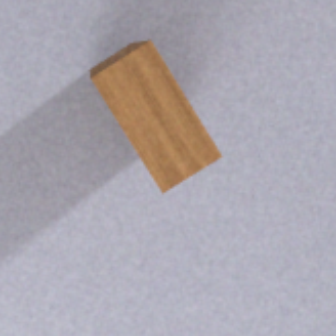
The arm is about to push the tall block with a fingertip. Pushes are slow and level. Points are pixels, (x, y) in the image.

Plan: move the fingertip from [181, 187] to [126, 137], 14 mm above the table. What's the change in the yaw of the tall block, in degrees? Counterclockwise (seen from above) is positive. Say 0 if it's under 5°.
-36
